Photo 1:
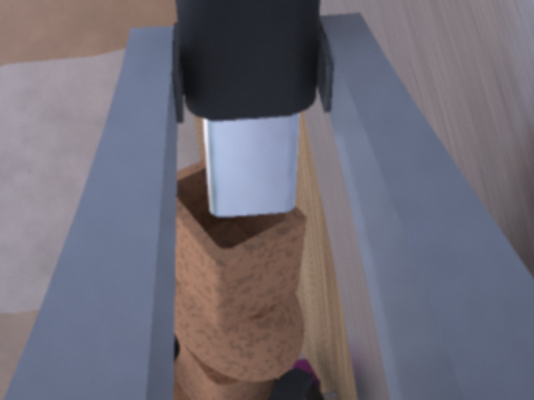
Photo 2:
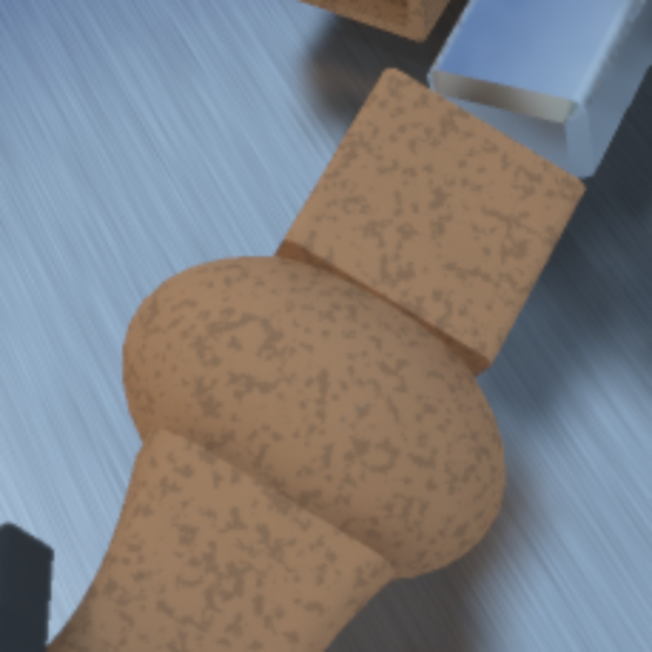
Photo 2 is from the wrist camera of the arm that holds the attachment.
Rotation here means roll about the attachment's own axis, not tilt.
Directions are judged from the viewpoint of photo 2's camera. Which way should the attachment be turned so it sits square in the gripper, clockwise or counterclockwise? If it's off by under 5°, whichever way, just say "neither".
Clockwise
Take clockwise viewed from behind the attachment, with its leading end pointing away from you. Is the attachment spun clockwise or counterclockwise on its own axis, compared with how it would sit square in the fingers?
Counterclockwise
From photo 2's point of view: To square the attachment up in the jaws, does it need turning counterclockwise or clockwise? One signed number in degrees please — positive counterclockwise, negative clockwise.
-25
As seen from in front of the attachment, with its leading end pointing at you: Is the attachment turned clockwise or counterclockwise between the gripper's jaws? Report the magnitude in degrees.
Clockwise, 25°
